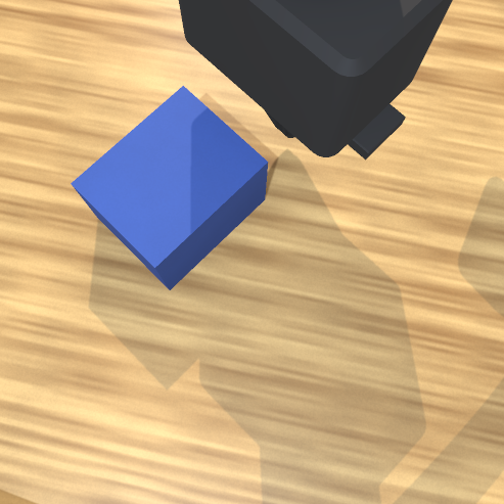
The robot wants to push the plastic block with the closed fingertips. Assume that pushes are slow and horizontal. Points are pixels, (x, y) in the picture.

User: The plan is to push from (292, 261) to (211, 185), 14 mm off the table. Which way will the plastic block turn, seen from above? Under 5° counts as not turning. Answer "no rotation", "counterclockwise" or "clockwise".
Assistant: counterclockwise
